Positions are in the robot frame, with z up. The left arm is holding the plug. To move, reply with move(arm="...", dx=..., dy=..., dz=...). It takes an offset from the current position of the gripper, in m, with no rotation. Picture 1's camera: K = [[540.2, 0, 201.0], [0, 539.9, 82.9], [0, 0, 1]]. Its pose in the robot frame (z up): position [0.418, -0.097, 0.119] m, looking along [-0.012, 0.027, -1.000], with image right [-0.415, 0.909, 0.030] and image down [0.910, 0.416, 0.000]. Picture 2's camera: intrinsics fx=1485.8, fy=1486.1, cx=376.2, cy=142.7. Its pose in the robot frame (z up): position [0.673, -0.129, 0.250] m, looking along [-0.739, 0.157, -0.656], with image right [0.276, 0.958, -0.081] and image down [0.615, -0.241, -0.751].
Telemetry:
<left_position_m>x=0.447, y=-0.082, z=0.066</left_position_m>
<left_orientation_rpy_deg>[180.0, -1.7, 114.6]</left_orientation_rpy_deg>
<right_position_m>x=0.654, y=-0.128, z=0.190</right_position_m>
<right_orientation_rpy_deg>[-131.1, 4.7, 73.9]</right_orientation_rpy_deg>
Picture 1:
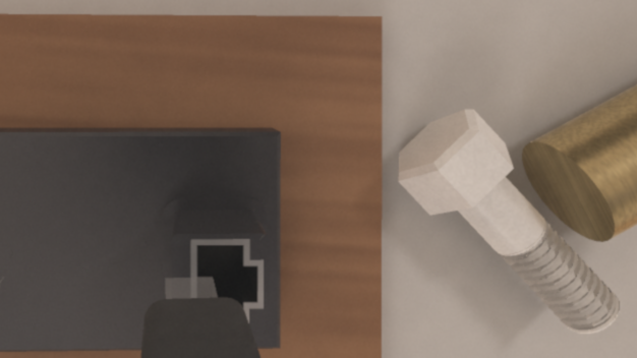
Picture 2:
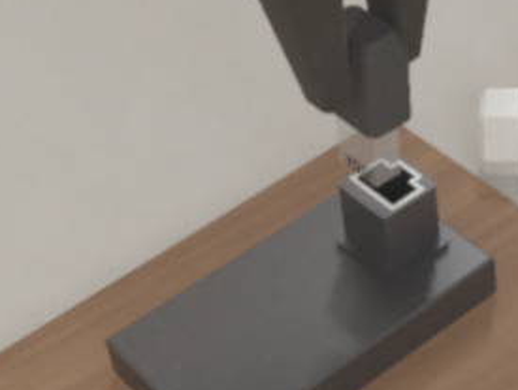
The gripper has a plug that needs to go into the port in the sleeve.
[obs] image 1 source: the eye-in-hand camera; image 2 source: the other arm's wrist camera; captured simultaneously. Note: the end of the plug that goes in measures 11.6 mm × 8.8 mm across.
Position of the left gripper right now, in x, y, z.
x=0.447, y=-0.082, z=0.066

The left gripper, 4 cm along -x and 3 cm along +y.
move(arm="left", dx=-0.040, dy=0.030, dz=0.000)

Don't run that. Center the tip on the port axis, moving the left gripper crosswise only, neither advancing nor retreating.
move(arm="left", dx=-0.003, dy=0.004, dz=0.000)
